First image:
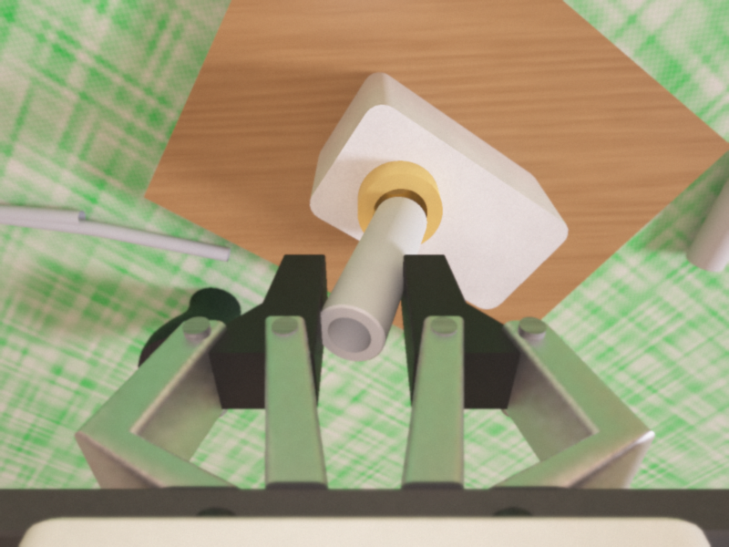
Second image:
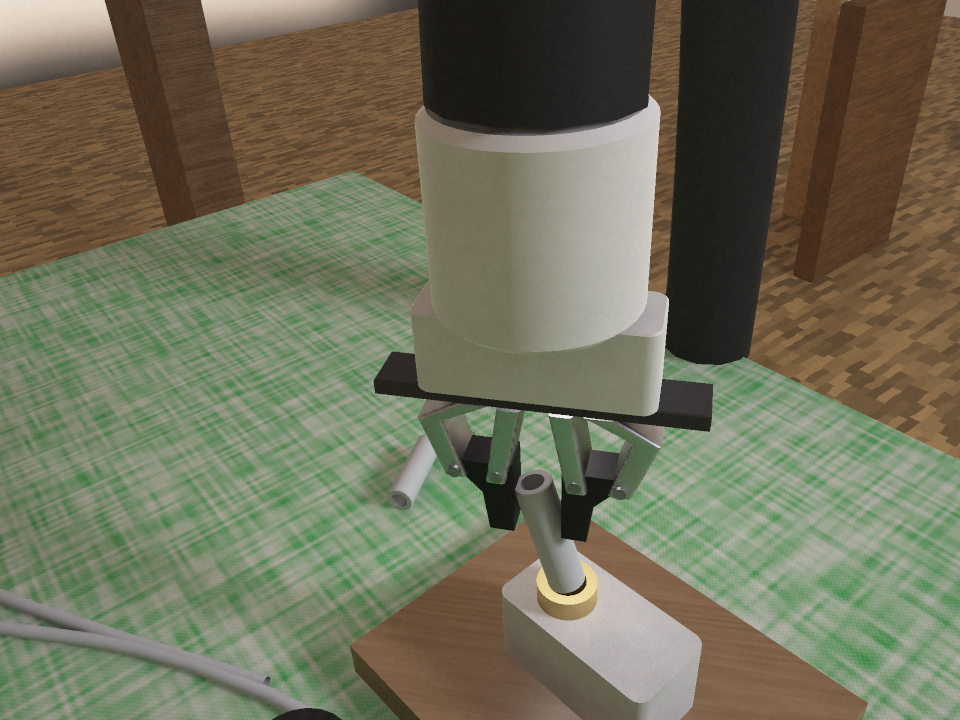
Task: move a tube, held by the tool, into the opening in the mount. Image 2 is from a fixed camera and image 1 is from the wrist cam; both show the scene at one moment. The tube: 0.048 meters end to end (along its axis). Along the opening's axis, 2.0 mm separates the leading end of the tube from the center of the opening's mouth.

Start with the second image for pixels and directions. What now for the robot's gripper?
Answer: Tilt the tube's rear end 15 degrees right and 3 degrees toward the camera, pivoting on its tip. Shift the tube 1.1 mm away from the camera. Then push it straight in.
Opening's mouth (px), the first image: [400, 213]
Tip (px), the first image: [400, 221]
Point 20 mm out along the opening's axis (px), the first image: [404, 252]
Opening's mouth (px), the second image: [567, 580]
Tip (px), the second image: [566, 579]
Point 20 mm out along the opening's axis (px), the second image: [567, 543]
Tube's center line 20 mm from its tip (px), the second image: [553, 540]
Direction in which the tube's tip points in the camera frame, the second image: [0.31, 0.83, 0.46]
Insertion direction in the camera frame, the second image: [0.05, 0.83, 0.55]
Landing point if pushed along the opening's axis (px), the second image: [566, 582]
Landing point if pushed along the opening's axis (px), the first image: [400, 217]
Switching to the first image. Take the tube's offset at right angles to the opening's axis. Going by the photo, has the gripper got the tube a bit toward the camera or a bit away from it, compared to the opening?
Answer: A bit away from the camera, 1.1 mm.
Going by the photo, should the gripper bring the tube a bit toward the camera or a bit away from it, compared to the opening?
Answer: A bit toward the camera, 1.1 mm.
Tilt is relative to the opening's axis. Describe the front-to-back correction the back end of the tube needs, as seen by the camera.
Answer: Leaning away from the camera
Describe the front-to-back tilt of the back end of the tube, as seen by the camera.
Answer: Leaning toward the camera
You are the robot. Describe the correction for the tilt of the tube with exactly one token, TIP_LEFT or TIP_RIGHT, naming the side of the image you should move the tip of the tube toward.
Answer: TIP_LEFT
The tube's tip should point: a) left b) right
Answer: a
